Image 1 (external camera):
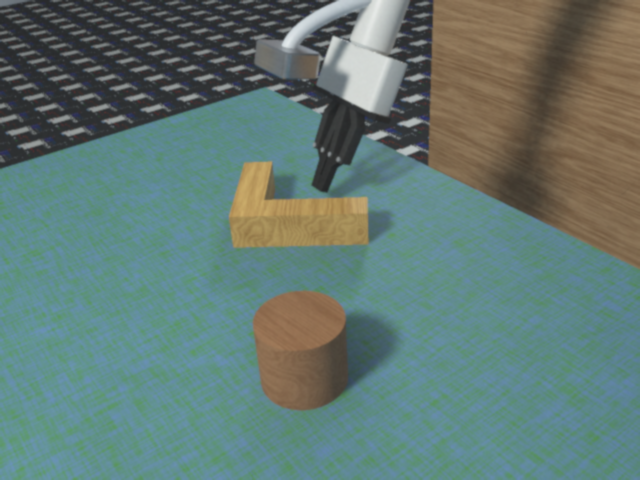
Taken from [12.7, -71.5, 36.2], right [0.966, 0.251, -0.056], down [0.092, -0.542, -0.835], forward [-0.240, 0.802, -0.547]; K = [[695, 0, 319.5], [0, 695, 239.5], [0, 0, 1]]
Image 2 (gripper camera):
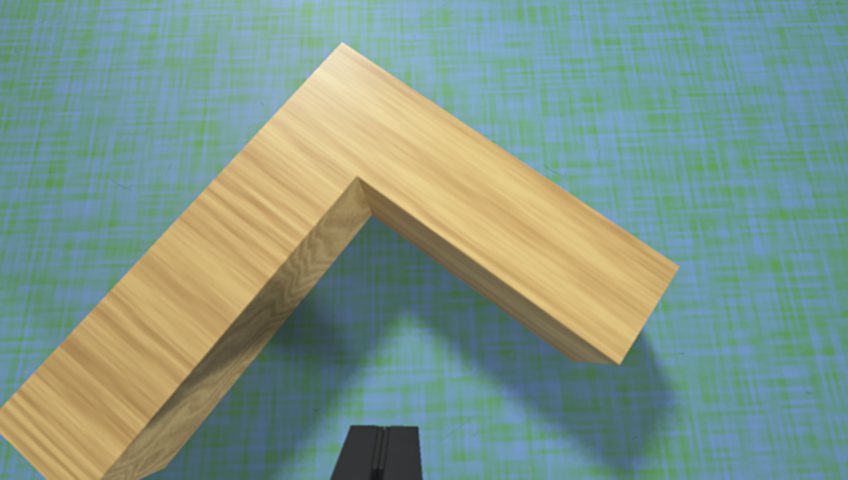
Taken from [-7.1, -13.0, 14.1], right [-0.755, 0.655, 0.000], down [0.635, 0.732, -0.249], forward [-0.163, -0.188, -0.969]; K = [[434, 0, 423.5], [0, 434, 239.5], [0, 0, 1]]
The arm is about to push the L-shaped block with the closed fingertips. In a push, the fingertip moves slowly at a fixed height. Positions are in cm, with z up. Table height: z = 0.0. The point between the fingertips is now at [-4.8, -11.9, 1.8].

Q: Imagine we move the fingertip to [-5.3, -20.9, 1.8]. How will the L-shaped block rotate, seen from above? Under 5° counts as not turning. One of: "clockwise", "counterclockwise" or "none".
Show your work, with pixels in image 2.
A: The push goes from [384, 441] to [208, 185].
In image 2, it goes mostly up.
The center of mass is at [349, 249].
The push's line passes left of the center of mass.
Pushing up, left of the center of mass, turns it clockwise.
Answer: clockwise

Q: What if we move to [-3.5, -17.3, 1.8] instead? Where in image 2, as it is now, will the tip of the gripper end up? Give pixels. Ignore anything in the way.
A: [225, 318]

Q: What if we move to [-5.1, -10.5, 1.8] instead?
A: [427, 477]

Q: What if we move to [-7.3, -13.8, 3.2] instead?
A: [407, 320]
